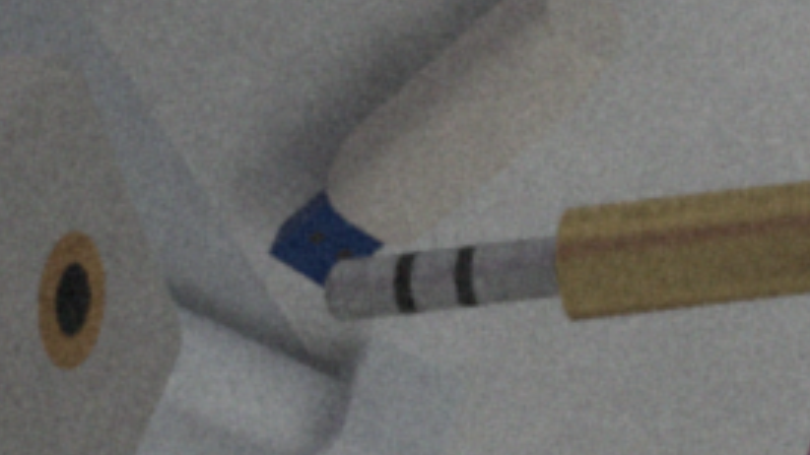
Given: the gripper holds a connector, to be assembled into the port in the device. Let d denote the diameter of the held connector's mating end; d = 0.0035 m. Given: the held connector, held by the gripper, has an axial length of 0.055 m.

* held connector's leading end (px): [333, 292]
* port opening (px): [72, 299]
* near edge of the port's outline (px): [53, 301]
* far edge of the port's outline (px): [90, 298]
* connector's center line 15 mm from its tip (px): [588, 262]
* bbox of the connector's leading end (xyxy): [324, 271, 341, 313]
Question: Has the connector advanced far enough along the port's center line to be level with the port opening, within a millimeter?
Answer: no
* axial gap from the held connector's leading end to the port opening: 14.2 mm
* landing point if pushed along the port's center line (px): [85, 312]
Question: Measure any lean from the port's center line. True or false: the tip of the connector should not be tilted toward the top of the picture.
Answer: False
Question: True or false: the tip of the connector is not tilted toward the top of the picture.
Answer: True
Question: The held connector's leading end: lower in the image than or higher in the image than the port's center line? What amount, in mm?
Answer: 0.8 mm lower
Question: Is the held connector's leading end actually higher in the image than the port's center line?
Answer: no
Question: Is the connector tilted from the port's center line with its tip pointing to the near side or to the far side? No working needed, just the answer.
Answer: far side
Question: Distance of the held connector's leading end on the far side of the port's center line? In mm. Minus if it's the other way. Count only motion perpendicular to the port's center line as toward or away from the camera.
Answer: 1.5
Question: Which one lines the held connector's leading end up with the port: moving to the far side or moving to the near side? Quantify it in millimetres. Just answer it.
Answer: 1.5 mm to the near side
